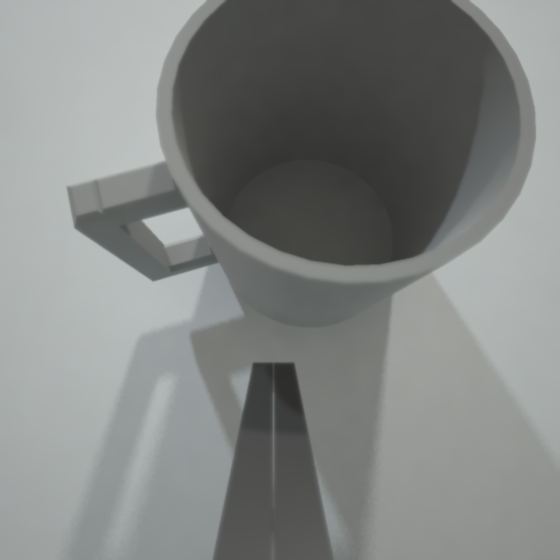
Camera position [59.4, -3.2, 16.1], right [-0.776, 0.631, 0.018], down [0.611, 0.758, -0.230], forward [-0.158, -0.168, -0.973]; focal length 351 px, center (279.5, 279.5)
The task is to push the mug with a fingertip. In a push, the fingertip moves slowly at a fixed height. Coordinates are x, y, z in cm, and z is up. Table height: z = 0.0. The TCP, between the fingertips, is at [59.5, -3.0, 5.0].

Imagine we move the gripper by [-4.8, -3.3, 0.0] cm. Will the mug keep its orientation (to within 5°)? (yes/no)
no

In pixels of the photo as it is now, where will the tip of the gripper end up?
[321, 201]

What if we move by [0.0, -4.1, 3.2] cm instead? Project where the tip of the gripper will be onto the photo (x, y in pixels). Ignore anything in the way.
[164, 235]

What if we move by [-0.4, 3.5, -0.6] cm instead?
[356, 454]

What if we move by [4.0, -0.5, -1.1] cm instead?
[166, 440]

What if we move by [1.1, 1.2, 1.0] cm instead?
[269, 436]

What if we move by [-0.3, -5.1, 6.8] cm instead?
[66, 77]

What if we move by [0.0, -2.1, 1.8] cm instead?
[225, 309]

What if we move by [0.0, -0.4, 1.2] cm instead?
[263, 359]

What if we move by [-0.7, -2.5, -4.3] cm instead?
[249, 313]
